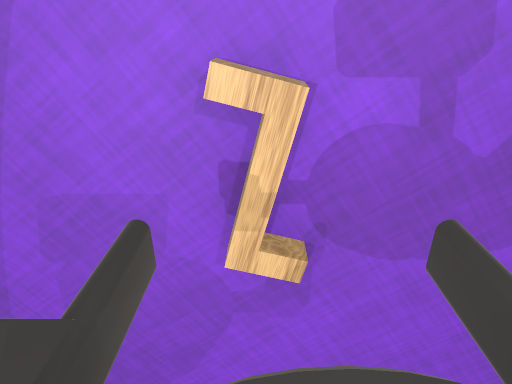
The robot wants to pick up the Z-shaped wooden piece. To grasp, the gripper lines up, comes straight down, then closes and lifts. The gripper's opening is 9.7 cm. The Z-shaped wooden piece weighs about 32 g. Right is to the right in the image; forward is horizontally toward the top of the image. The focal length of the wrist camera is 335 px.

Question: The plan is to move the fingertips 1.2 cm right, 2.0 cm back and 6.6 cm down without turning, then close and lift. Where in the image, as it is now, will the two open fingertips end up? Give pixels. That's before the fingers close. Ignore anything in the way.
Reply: (214, 206) and (388, 206)

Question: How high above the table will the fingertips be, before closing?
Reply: 0.8 cm

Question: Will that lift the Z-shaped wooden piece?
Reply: Yes.

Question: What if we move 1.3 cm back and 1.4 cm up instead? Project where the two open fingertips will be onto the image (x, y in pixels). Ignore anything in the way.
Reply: (148, 299) and (437, 300)

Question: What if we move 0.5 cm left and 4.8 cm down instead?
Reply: (173, 188) and (373, 188)

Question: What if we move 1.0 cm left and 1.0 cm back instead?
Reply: (130, 267) and (393, 268)
